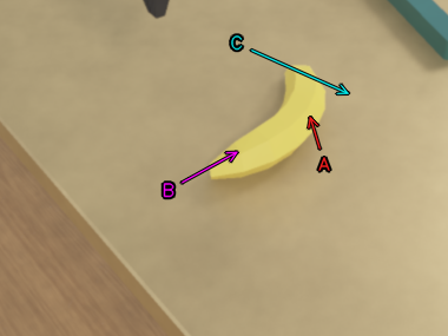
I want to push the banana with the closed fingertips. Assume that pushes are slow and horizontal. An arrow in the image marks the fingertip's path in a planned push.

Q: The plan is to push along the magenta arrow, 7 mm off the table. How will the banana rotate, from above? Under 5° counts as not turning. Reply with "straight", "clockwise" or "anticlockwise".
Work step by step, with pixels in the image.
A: The push goes from (181, 182) to (236, 152).
In the image, it goes mostly right.
The center of mass is at (286, 119). Projected to the push's height, it's at (285, 125).
The push's line passes through the center of mass.
Pushing right, through the center of mass, slides it with almost no turn.
Answer: straight
